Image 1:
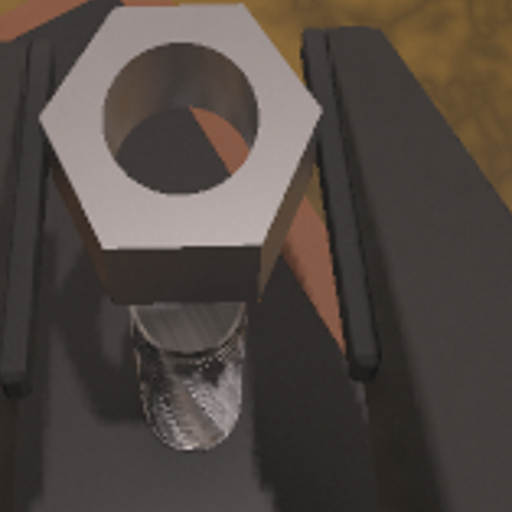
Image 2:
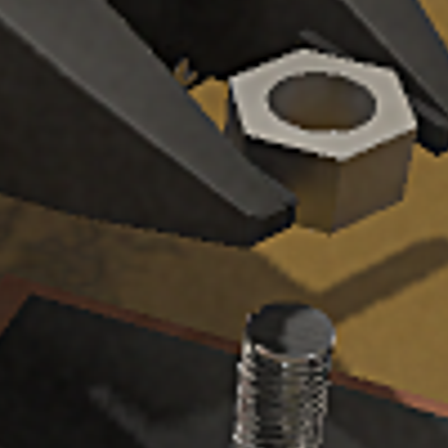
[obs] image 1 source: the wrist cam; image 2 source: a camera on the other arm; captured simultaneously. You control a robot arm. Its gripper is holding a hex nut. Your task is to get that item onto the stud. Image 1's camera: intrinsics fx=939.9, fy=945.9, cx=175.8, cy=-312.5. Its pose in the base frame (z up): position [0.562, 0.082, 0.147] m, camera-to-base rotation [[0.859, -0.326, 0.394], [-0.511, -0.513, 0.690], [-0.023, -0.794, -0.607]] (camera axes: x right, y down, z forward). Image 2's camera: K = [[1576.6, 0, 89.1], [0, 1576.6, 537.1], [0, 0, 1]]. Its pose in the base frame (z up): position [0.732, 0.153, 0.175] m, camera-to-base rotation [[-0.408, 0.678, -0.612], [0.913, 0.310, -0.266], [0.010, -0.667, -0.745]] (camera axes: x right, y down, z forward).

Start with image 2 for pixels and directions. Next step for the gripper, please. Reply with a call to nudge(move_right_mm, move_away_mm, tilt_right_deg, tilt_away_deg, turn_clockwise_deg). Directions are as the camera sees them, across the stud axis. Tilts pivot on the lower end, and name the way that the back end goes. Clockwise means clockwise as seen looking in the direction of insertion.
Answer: nudge(0.0, 0.0, 0, 0, 0)
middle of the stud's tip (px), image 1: (187, 288)
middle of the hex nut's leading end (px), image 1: (183, 176)
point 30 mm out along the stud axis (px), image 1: (181, 135)
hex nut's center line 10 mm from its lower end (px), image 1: (180, 115)
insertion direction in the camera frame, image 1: [0.02, 0.79, 0.61]
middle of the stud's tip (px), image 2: (290, 329)
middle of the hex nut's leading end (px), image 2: (311, 178)
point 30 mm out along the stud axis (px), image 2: (318, 126)
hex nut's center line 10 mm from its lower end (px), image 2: (321, 103)
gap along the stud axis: 23.0 mm
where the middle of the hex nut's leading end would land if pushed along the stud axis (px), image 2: (290, 329)
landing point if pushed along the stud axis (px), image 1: (187, 288)
